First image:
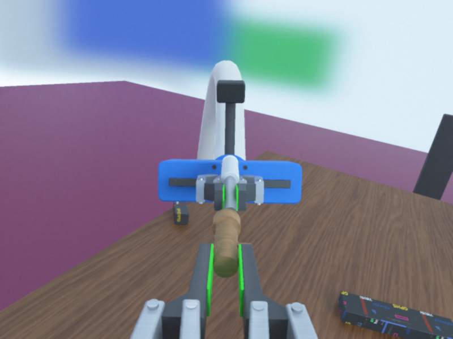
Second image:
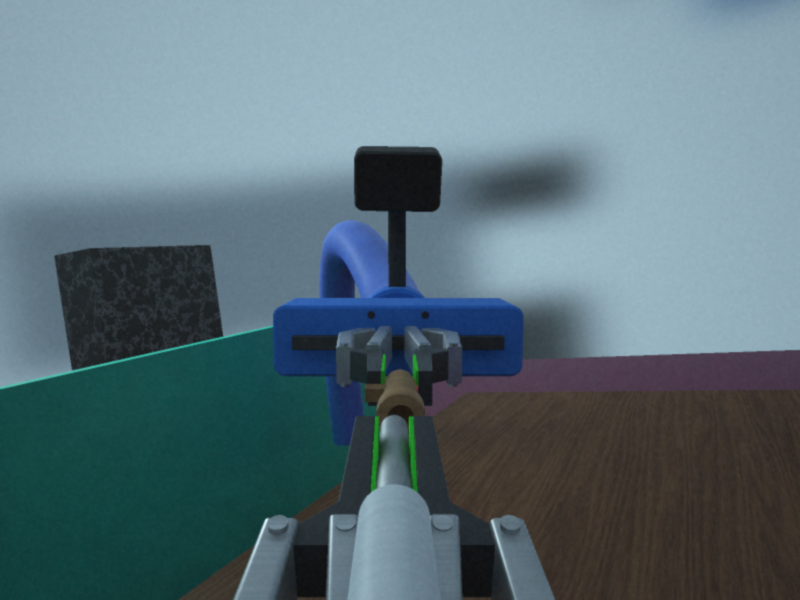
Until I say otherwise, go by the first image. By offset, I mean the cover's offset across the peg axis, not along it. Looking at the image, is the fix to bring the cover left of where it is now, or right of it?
The fix is to bring it right.
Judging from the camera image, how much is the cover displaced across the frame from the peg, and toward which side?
2.4 mm toward the left
